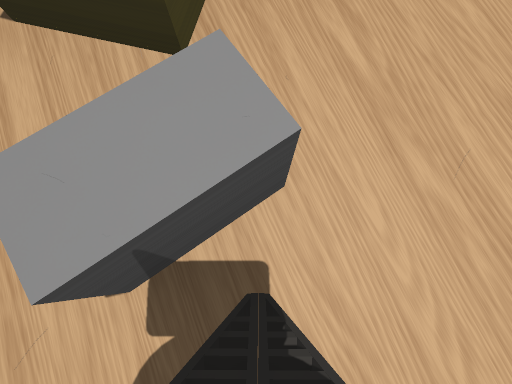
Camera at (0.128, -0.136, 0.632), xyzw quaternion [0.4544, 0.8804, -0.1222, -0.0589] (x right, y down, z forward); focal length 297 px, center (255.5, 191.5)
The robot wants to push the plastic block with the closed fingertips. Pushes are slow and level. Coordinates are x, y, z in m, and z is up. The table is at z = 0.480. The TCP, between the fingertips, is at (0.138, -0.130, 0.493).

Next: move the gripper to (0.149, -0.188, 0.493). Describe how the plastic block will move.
It slides, and turns clockwise by about 20° (seen from above).
